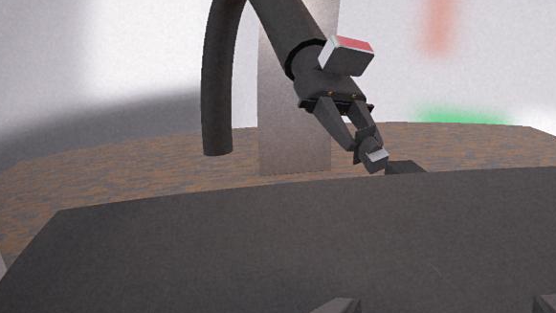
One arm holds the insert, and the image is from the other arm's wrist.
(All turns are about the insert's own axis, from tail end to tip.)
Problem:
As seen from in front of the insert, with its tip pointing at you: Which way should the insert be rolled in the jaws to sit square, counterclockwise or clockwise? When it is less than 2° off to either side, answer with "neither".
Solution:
clockwise

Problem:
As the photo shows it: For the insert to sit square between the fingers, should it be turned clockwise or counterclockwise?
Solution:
clockwise
